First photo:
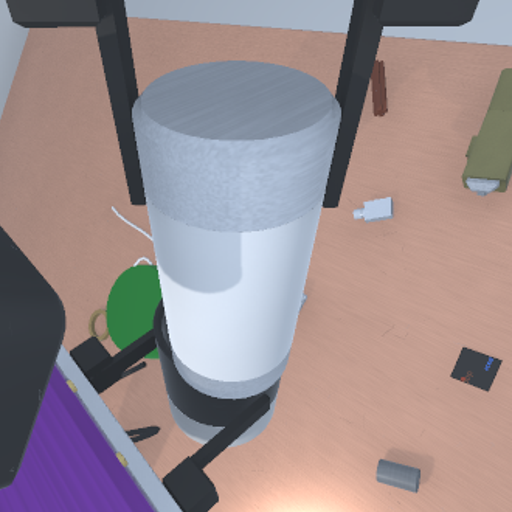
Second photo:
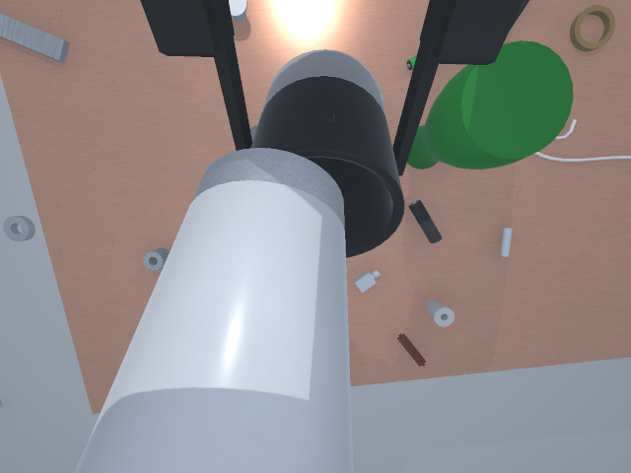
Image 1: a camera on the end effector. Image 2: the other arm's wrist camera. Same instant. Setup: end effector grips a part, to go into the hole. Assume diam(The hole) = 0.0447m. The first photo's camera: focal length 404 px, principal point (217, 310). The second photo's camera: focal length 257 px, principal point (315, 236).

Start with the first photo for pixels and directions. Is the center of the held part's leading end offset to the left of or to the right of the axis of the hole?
right

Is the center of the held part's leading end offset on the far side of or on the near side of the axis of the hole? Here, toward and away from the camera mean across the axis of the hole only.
near side
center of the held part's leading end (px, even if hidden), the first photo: (230, 350)
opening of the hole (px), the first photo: (221, 317)
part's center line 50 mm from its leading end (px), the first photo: (232, 236)
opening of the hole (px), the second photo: (319, 219)
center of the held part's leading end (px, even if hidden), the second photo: (274, 202)
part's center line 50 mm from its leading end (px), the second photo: (237, 411)
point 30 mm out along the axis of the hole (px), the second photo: (315, 315)
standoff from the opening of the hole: 0.1 mm
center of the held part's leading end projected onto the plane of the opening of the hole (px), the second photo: (274, 202)
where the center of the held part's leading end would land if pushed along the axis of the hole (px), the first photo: (230, 350)

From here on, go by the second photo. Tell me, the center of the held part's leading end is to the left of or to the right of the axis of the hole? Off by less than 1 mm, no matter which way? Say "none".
left

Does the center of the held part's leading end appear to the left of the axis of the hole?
yes
